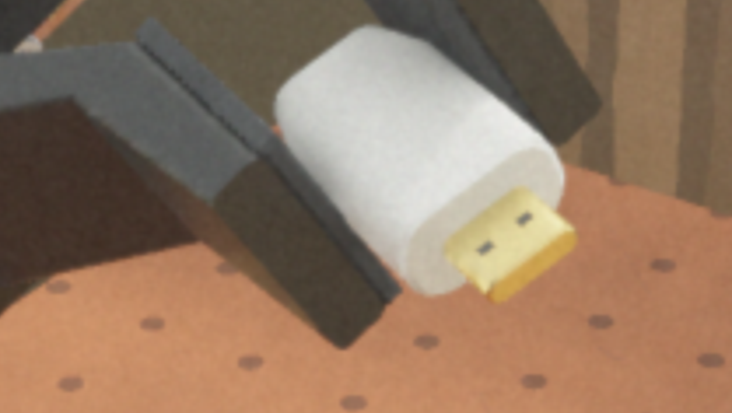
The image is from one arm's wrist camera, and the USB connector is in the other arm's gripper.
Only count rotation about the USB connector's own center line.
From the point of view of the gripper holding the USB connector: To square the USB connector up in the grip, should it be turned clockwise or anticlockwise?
clockwise

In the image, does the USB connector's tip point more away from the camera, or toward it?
toward

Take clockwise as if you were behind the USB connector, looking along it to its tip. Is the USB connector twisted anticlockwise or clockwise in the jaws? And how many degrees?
anticlockwise, 7°

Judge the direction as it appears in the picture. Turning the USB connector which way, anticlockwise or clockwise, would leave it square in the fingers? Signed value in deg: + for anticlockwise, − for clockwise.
7

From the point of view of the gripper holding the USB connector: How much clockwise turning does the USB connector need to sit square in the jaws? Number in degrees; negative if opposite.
7
